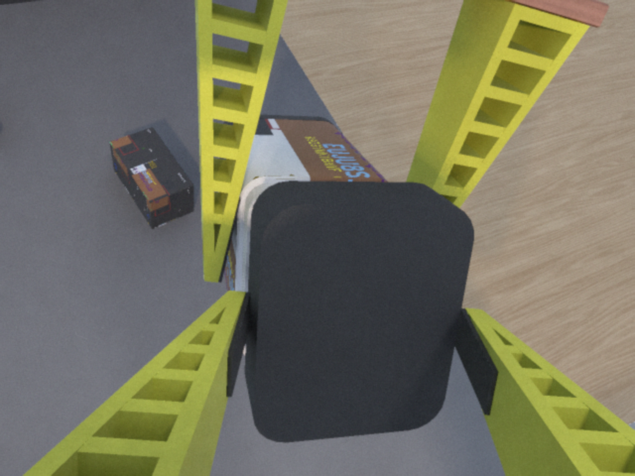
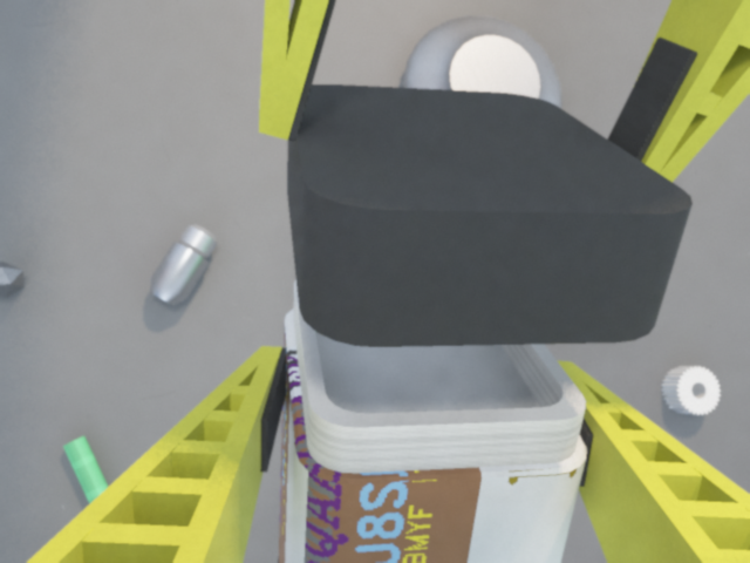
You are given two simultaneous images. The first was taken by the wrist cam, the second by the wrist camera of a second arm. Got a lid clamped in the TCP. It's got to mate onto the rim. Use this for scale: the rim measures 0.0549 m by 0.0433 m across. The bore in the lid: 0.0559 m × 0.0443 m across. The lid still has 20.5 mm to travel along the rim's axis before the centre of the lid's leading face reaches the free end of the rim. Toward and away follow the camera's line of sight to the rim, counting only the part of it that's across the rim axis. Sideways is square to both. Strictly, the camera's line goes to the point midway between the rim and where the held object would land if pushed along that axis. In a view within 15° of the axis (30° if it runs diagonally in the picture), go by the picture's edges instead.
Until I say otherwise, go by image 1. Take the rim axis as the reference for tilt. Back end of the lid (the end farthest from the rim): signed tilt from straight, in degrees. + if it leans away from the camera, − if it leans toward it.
-3°
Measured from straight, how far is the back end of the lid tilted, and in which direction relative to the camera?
3°, toward the camera
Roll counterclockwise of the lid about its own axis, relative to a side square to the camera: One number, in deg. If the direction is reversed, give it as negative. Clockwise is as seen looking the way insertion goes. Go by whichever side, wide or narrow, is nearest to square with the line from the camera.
-32
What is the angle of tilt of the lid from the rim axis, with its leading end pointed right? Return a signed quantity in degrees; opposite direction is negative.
-2
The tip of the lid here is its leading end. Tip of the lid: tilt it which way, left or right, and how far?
2° to the right
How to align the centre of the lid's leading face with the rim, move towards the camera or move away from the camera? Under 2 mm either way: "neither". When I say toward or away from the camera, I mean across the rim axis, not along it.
Away
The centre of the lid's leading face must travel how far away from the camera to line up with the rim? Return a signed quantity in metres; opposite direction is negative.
0.0070
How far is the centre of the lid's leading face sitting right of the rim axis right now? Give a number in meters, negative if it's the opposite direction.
0.0039
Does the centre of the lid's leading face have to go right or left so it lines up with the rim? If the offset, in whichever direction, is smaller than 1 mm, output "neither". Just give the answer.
Left
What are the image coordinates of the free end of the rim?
[320, 282]
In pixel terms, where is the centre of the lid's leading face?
[341, 294]
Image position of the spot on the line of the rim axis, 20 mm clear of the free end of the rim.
[337, 320]
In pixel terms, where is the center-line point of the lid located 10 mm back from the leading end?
[353, 313]
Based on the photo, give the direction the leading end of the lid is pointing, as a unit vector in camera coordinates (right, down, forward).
[-0.23, -0.35, 0.91]
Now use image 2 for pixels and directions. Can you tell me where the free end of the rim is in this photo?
[421, 332]
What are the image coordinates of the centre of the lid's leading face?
[443, 242]
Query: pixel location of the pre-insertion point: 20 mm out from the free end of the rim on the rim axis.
[432, 227]
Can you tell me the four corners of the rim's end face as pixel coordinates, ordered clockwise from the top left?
[292, 270], [488, 270], [600, 418], [312, 429]
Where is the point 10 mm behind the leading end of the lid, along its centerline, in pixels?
[451, 182]
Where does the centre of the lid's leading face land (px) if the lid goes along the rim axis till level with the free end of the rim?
[429, 354]
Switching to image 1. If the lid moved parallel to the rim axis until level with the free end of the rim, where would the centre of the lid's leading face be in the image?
[323, 257]
